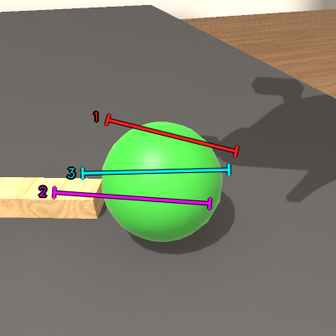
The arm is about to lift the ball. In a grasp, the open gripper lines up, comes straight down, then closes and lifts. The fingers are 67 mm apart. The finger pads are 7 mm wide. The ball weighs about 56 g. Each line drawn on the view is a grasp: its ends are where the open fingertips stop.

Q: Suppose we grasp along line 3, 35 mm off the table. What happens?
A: It's held firmly, and lifts cleanly.
